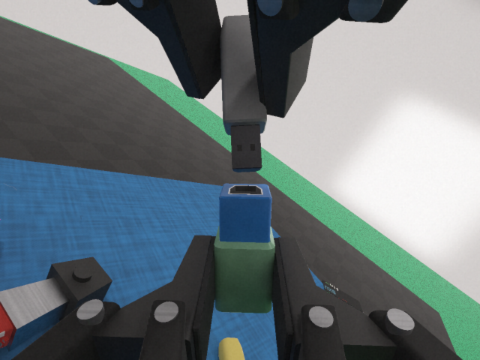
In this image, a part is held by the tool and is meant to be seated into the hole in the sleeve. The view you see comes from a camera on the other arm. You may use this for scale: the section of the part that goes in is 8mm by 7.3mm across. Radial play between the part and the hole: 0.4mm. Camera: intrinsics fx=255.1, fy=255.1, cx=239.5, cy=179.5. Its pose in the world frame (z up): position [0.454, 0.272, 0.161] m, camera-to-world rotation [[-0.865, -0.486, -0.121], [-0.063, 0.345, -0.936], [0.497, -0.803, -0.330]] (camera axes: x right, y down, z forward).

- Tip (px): [246, 170]
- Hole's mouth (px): [245, 189]
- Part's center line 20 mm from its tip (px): [243, 101]
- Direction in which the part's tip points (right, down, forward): [0.04, 0.99, -0.10]

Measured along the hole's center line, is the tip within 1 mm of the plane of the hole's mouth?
No
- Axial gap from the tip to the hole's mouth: 5.7 mm
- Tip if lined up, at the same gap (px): [246, 170]
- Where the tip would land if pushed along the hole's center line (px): [246, 189]

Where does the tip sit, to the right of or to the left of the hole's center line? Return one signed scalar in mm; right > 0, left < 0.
0.3

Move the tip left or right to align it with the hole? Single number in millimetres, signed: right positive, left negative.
-0.3

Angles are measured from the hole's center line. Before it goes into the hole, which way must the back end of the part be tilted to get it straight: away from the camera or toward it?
The back end must be tilted 21° toward the camera.

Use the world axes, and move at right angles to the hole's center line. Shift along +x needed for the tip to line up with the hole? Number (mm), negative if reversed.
0.2

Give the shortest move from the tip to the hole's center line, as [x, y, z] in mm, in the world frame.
[0.2, -0.1, -0.1]

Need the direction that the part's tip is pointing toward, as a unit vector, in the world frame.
[-0.51, 0.43, -0.74]

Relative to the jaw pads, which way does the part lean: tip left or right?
Right

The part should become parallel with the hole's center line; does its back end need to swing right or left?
Right
